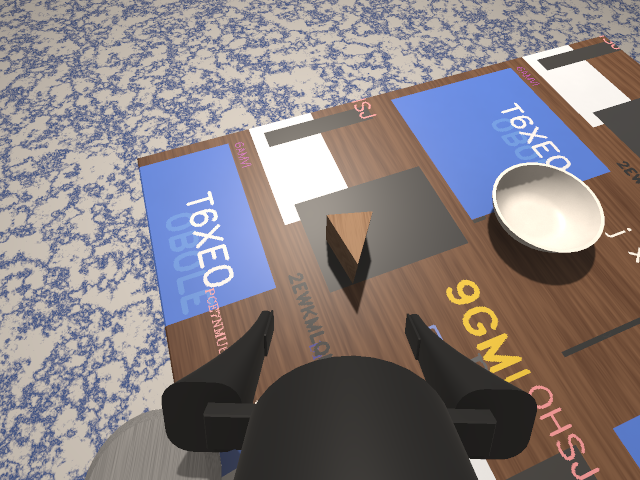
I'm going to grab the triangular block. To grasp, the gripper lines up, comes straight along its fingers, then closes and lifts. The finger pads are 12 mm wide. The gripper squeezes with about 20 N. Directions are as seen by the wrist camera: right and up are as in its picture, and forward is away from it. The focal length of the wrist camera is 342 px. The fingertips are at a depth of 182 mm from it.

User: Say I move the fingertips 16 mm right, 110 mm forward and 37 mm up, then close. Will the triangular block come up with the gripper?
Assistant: Yes

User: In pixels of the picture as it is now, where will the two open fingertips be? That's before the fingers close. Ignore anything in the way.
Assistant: (310, 246) and (392, 248)

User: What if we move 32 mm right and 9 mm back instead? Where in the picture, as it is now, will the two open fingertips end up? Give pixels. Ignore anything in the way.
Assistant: (334, 324) and (472, 327)

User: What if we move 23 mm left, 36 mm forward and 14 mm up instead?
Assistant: (245, 284) and (355, 287)

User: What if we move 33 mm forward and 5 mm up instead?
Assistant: (281, 300) and (392, 302)

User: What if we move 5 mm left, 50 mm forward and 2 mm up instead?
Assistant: (276, 299) and (379, 302)

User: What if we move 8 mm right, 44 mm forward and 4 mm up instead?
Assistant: (294, 298) and (400, 300)

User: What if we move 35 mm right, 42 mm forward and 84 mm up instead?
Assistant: (335, 176) and (442, 178)

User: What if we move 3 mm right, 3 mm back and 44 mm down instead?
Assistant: (278, 404) and (412, 408)

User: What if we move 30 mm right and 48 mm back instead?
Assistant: (333, 348) and (512, 352)
